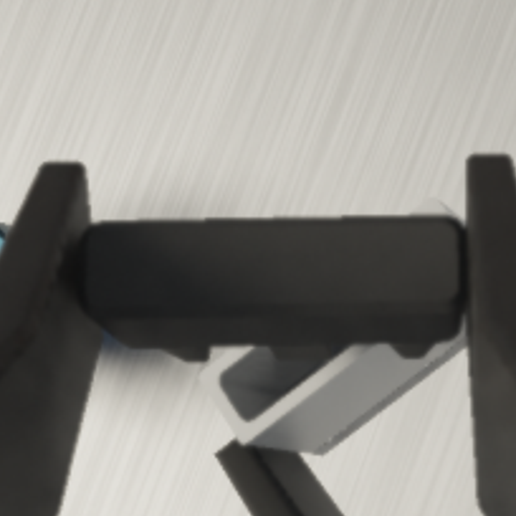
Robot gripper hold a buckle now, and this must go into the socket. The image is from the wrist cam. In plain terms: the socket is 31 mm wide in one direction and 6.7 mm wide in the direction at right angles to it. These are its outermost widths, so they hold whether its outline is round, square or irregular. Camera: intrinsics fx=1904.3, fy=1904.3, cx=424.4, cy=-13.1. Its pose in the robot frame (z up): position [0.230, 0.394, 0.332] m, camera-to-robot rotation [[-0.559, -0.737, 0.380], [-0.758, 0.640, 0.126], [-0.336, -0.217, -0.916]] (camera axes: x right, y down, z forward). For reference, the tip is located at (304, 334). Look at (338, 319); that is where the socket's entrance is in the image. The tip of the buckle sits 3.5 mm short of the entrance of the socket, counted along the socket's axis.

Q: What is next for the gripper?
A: Swing the buckle's back end 6° toward the bottom of the picture and 12° further from the camera, pivoting on its tip. Roll it 34° anticlockwise, as seen from its back end. Shift the buckle 3.0 mm toward the top of the picture and 2.0 mm nearer to the camera. Then guide it straight in.
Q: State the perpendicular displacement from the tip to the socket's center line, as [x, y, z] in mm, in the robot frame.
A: [-0.1, -3.6, -0.5]
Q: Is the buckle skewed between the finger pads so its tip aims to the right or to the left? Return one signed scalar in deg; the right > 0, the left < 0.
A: 0
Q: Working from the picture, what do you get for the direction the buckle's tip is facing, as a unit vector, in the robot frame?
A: [0.15, 0.31, -0.94]
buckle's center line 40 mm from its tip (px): (279, 281)
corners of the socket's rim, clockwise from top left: (213, 377), (431, 212), (465, 259), (245, 427)
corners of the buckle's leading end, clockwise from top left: (183, 311), (425, 306), (426, 358), (182, 363)
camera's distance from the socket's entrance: 21.8 cm
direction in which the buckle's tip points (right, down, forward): [0.00, 0.30, 0.95]
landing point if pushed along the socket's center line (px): (313, 338)
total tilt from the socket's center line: 13°
